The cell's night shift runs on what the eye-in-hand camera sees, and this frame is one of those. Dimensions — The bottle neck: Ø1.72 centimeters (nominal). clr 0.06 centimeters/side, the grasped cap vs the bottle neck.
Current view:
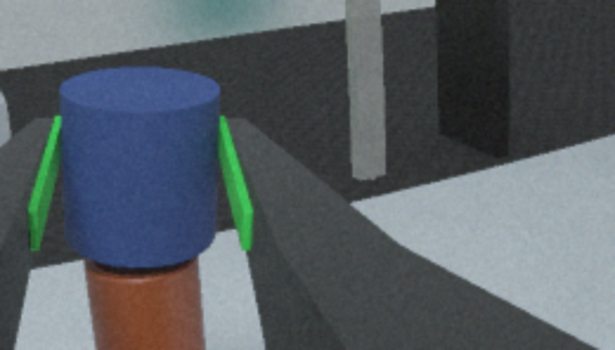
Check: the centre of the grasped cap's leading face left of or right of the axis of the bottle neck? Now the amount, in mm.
Right, 0.3 mm
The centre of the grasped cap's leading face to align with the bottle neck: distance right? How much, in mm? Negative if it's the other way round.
-0.3
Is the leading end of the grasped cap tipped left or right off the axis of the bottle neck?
Left
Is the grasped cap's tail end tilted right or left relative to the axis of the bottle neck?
Right
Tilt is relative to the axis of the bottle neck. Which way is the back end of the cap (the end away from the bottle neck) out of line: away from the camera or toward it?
Toward it
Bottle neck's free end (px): x=140, y=254
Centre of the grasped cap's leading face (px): x=140, y=233
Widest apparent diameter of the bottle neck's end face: 115 px
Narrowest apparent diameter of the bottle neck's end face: 47 px
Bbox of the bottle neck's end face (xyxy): [83, 231, 197, 280]
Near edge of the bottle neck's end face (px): x=143, y=279
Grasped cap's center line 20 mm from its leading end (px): x=140, y=105
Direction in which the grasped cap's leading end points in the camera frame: [0.00, 0.97, 0.26]
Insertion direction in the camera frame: [0.10, 0.97, 0.21]
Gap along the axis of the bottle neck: 3.0 mm
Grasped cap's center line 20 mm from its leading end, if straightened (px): x=126, y=104
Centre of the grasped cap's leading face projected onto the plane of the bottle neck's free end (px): x=142, y=252
